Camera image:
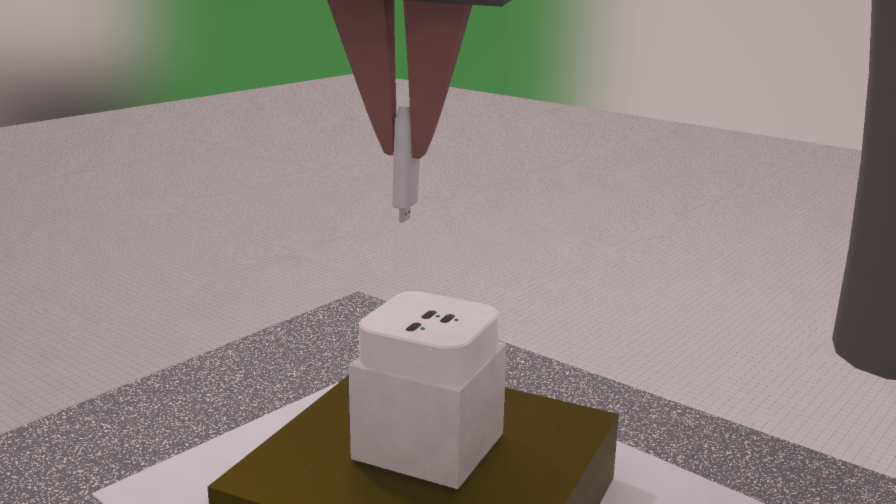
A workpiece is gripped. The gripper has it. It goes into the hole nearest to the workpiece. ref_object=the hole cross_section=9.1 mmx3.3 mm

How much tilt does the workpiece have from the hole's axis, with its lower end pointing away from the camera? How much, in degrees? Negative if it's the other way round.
1.2
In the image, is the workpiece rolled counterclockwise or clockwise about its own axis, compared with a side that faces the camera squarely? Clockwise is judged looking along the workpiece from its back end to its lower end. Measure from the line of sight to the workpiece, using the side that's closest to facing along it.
clockwise
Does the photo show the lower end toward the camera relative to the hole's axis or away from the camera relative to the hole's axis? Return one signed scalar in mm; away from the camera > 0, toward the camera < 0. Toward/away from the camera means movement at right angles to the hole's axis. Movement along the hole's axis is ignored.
-2.9
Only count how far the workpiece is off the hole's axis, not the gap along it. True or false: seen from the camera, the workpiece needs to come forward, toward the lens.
False
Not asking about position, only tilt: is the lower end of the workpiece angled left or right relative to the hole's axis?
left
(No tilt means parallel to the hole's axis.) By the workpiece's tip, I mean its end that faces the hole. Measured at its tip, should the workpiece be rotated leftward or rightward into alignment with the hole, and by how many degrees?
Rightward, 2.2°
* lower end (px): (404, 220)
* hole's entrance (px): (413, 327)
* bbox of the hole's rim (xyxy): [406, 323, 420, 331]
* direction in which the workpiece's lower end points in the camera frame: [-0.06, 0.93, 0.35]
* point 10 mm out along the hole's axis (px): (413, 306)
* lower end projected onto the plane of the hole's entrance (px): (404, 329)
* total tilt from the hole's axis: 2.5°
